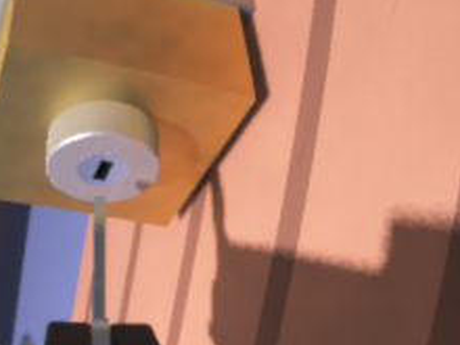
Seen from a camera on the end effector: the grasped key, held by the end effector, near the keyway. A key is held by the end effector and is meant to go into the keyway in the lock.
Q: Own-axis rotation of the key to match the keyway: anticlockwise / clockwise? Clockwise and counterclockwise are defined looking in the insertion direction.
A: clockwise
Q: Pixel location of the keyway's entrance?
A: [103, 170]
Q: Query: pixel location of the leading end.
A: [99, 199]
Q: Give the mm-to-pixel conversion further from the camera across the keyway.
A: 2.4
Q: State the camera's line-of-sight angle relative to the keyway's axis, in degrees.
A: 52°
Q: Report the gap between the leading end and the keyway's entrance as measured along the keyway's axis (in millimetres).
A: 9.6 mm
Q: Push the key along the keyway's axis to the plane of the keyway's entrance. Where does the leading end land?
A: [100, 168]
